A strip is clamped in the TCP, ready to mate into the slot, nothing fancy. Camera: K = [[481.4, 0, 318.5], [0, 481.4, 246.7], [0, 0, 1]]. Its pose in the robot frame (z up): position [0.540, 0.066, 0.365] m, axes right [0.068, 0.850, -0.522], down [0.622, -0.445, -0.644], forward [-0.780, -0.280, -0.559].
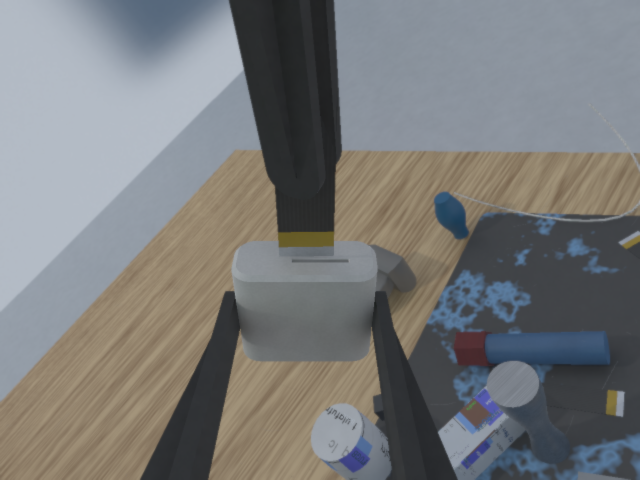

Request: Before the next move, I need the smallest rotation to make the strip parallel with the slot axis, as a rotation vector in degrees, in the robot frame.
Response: [0, 0, 0]

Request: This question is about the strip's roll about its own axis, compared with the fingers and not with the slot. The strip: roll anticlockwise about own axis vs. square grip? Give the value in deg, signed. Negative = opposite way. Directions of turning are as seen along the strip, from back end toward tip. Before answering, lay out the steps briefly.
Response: Across its tip, its midline runs from (279, 255) to (333, 255)
Square in the fingers, that would run from (282, 248) to (331, 262)
So it's rolled about 26° anticlockwise
Final answer: 26

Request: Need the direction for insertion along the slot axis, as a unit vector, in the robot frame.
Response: [0.00, -0.52, -0.85]

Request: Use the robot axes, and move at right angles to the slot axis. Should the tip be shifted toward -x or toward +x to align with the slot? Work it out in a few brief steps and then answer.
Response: Move to the right ≈ 4.6 mm, along [0.05, 0.85, -0.52]
Move further from the camera ≈ -1.6 mm, along [-1.00, 0.05, -0.03]
x: 4.6 × 0.05 + -1.6 × -1.0 = 1.8 mm
Final answer: +x

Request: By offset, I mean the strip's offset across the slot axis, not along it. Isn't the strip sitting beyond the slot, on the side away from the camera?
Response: Yes

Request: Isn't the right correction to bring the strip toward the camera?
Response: Yes

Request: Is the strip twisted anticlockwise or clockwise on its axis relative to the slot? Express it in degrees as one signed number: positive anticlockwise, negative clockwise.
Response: 1

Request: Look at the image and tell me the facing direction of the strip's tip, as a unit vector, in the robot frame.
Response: [0.00, -0.52, -0.85]

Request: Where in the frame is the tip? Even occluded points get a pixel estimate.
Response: (306, 255)

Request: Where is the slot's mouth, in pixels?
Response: (320, 260)

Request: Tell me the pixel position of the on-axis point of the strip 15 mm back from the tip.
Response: (305, 218)

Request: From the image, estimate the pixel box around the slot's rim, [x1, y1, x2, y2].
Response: [292, 259, 348, 262]

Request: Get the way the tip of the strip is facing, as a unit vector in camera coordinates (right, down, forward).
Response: [0.00, 0.78, 0.62]

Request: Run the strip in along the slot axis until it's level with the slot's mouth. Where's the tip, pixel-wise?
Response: (306, 257)

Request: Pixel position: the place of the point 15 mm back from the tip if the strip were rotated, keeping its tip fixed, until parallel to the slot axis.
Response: (305, 218)
